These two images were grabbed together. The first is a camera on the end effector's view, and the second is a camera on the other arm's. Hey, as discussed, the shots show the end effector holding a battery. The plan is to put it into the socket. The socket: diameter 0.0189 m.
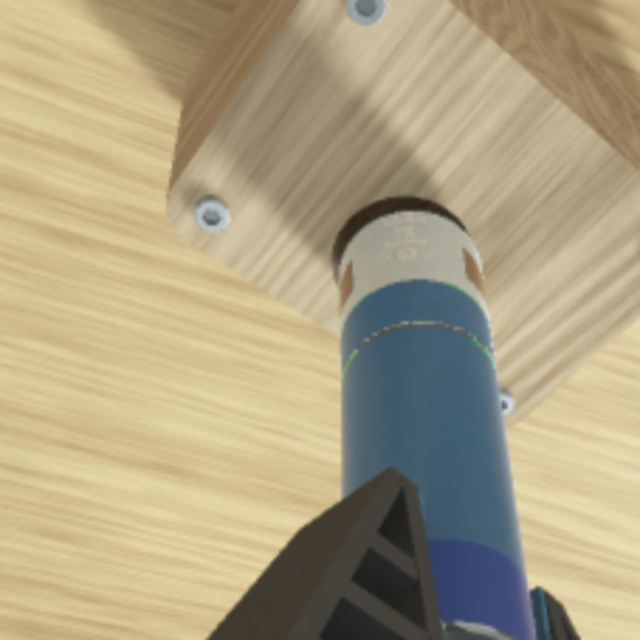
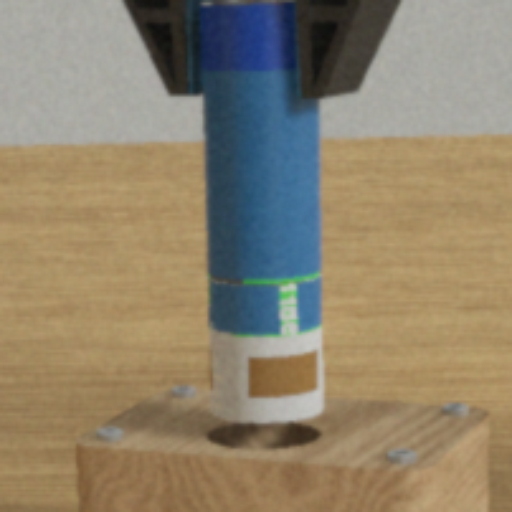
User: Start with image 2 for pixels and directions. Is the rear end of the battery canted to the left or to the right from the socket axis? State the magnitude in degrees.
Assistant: 0°
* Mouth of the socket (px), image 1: x=402, y=262
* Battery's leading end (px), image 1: x=410, y=275
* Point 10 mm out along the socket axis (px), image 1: x=406, y=308
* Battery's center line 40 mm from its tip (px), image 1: x=427, y=495
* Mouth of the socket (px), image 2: x=263, y=435
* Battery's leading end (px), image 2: x=266, y=411
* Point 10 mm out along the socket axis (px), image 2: x=262, y=375
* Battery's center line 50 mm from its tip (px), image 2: x=261, y=99
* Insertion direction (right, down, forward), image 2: [0.03, 0.96, 0.29]
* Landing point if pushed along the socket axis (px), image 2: x=267, y=433
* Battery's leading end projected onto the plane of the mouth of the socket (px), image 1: x=409, y=258
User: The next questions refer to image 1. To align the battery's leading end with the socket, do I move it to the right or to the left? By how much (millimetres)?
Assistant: Left, 0.9 mm
